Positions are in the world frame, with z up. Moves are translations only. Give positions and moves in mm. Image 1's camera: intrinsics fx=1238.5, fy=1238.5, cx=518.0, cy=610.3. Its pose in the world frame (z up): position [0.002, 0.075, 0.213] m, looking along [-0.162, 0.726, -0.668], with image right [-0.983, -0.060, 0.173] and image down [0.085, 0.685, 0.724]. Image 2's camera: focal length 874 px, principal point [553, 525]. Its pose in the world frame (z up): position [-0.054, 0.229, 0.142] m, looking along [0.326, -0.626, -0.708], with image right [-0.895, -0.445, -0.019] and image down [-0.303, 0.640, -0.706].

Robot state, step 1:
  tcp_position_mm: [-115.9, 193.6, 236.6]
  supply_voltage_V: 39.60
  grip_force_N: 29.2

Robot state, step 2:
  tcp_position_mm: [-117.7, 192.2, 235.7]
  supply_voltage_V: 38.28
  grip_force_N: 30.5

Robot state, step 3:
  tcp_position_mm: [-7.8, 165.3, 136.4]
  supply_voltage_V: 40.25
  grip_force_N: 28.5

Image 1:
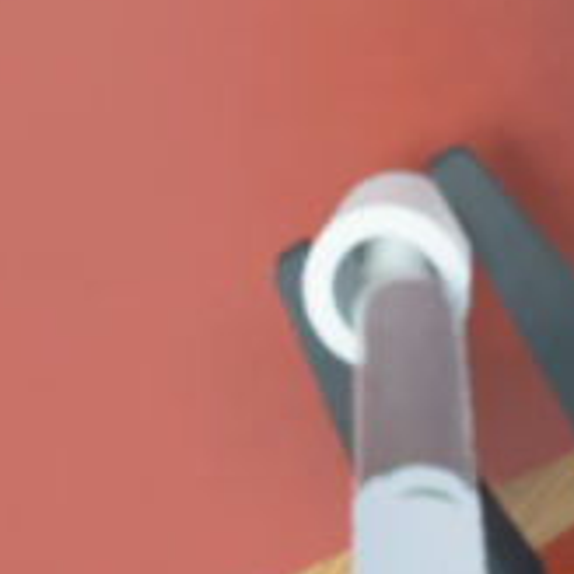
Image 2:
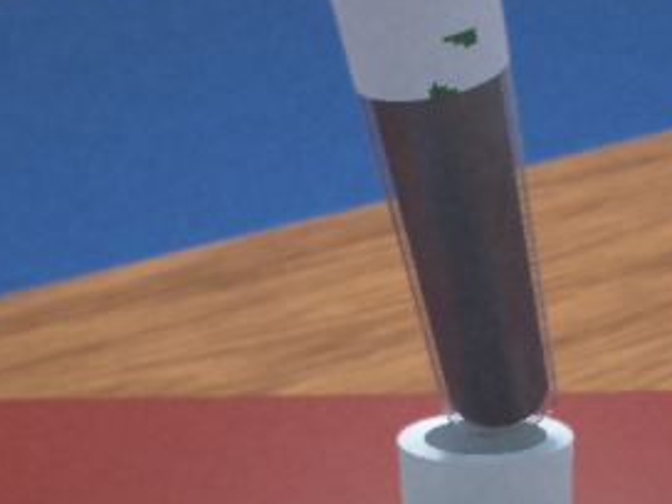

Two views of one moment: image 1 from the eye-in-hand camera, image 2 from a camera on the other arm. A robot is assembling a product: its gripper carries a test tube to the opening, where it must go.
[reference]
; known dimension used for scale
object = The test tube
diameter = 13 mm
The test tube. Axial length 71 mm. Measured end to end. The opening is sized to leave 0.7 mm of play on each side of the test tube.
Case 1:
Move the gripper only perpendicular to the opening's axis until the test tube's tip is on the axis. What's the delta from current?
[2.8, -1.0, -0.8]
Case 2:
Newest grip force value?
28.5 N
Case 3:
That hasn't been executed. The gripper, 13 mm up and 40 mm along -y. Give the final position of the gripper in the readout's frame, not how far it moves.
[-7.8, 125.3, 149.4]
